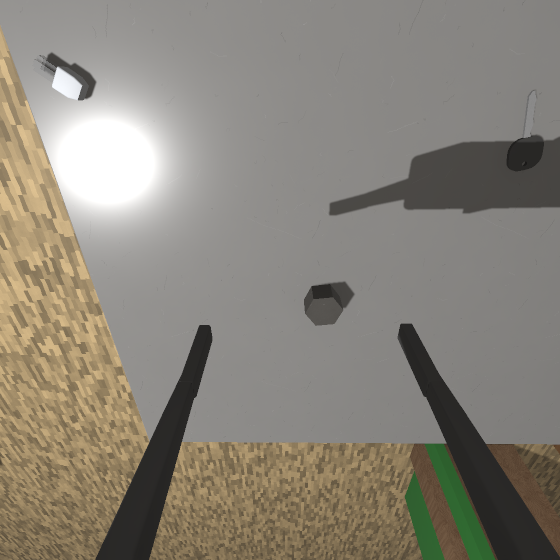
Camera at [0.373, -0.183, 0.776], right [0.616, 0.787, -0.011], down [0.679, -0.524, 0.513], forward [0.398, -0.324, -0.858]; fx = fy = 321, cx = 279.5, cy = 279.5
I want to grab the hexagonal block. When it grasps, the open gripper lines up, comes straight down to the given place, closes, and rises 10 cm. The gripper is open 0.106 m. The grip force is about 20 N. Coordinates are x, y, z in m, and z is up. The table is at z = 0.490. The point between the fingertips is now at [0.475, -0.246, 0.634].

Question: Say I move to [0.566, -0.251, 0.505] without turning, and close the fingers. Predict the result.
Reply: It's held firmly, and lifts cleanly.
